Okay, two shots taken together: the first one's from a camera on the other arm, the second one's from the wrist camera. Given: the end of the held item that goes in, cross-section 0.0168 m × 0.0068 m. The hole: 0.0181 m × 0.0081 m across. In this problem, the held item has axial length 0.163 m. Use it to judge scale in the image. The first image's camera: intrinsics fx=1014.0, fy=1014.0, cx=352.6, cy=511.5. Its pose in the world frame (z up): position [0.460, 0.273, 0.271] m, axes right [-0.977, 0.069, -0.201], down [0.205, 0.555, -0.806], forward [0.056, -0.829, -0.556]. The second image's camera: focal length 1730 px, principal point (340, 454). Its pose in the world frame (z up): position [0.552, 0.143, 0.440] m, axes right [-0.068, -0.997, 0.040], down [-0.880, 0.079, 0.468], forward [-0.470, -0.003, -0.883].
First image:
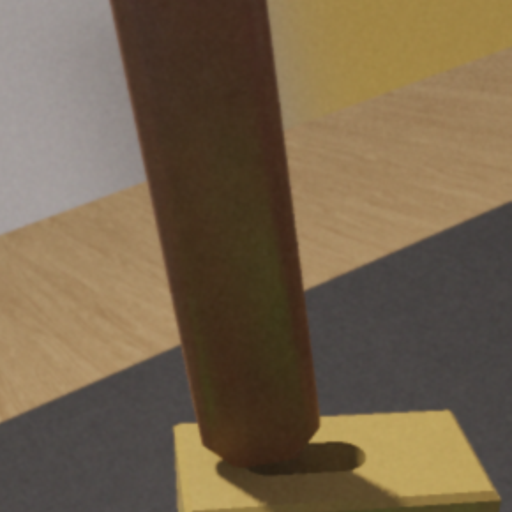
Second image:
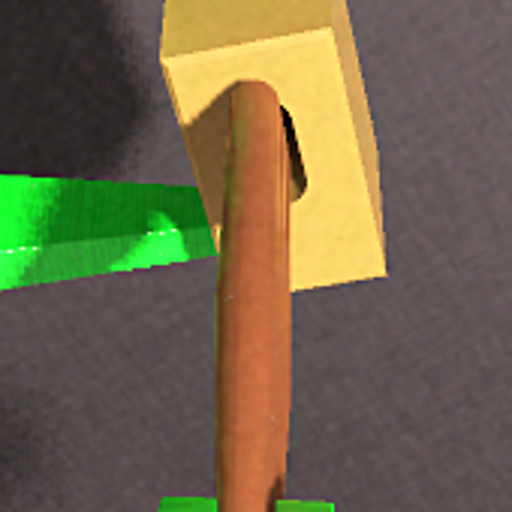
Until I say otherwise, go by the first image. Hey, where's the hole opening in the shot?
(304, 458)

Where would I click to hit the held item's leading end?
(265, 456)

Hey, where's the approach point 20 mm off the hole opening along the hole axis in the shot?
(309, 329)

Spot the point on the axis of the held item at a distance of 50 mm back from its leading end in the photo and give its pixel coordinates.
(202, 81)

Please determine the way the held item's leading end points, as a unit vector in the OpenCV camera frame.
[0.09, 0.81, 0.58]

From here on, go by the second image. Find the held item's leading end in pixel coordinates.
(261, 124)

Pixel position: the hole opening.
(272, 154)

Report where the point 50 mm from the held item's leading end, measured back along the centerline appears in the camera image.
(255, 296)

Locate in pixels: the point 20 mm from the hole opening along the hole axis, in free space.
(271, 235)

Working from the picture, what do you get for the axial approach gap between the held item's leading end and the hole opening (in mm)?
0.9 mm

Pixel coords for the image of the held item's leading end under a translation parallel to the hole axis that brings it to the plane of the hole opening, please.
(261, 121)

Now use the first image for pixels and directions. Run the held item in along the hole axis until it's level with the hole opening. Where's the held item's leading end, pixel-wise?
(265, 461)

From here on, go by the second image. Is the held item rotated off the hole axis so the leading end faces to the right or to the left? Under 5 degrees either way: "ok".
ok

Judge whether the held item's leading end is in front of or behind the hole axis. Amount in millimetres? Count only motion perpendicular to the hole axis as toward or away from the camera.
in front, 5.4 mm

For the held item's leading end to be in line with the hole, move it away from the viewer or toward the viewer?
away

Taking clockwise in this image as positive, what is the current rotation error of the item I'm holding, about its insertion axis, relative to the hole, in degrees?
+3°

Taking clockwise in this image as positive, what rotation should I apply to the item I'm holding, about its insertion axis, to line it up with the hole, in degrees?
-3°

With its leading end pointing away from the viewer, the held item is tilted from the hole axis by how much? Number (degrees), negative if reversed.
9

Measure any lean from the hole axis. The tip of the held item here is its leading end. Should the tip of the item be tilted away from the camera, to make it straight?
No

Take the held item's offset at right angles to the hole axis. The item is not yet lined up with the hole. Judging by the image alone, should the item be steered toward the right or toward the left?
Toward the right

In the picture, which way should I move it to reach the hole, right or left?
right
